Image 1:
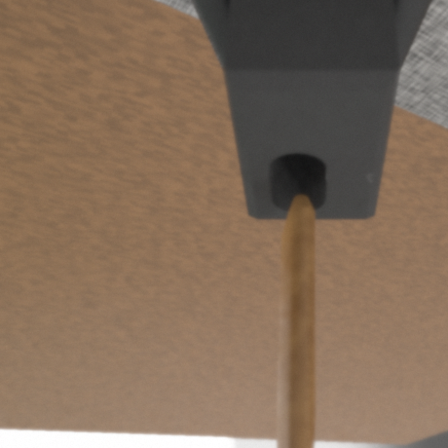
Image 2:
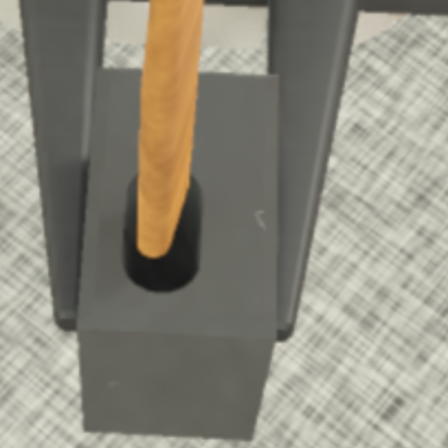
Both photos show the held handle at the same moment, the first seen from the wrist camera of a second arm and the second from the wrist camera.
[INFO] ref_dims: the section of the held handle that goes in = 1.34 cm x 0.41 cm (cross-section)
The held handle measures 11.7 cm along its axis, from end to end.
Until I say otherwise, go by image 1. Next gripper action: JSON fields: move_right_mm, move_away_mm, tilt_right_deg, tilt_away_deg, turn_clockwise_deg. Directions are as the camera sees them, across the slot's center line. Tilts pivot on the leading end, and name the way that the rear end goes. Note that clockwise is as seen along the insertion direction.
{"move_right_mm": 0.0, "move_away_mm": -1.8, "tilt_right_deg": 0, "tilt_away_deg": -1, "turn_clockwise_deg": -13}
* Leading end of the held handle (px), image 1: (297, 206)
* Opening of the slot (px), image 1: (298, 185)
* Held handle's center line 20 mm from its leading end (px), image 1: (296, 308)
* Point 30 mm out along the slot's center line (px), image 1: (296, 341)
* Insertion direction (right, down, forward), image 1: [0.00, -0.87, 0.50]
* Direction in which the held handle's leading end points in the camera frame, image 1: [0.00, -0.88, 0.48]
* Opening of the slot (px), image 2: (162, 227)
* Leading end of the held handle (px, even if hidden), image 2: (162, 226)
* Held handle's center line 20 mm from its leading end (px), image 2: (167, 146)
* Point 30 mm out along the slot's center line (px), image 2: (170, 99)
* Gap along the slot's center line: 3 mm
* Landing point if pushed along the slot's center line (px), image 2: (161, 239)
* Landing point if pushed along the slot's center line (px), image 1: (298, 190)

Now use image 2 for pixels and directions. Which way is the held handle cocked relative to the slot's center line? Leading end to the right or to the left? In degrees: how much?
0°
